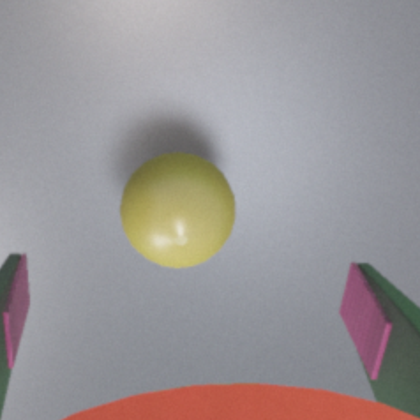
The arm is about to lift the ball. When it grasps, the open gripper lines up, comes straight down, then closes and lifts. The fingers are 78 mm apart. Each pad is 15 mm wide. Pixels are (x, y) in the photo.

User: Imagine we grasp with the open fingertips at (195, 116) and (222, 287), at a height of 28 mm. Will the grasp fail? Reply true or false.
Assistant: false
